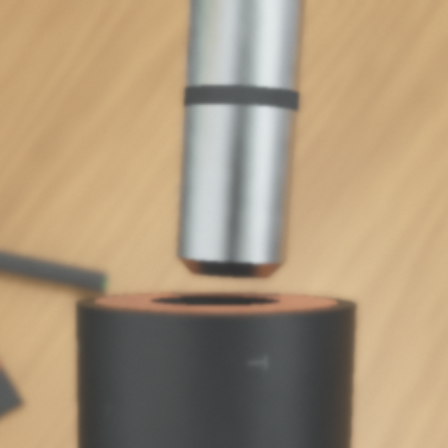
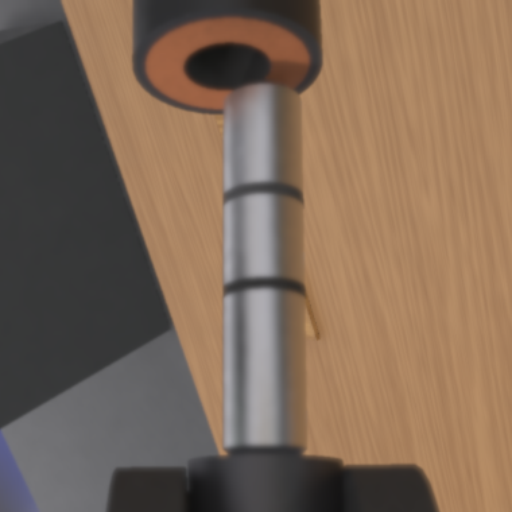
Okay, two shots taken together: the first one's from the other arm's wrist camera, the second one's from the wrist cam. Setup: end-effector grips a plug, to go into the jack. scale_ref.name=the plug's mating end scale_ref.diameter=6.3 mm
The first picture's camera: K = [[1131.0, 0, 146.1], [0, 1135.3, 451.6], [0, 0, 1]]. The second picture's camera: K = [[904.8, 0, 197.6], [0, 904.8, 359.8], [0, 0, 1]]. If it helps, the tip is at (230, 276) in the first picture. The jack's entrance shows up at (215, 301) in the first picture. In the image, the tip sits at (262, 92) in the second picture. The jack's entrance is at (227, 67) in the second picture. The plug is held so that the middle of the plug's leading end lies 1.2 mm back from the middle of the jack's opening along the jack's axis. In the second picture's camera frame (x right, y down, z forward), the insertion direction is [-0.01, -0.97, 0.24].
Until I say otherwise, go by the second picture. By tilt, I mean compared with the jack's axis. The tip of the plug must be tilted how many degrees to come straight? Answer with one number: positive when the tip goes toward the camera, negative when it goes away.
-2.6°
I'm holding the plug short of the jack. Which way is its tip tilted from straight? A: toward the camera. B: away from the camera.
A
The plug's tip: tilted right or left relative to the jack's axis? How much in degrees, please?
1.0 deg right
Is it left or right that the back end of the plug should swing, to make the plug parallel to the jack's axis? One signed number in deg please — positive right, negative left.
1.0
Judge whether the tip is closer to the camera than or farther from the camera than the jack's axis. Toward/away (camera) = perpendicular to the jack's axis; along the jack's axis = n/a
farther
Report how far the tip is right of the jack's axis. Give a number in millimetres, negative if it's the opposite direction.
2.8
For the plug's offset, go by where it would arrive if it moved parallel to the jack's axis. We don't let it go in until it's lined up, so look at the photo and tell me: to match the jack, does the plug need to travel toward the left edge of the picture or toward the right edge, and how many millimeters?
Toward the left edge, 2.8 mm
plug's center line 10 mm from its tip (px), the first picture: (241, 91)
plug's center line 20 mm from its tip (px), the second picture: (264, 331)
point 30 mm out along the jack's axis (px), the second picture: (234, 439)
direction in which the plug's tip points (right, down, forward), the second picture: [0.01, -0.98, 0.20]
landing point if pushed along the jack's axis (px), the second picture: (261, 79)
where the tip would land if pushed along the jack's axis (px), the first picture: (229, 296)
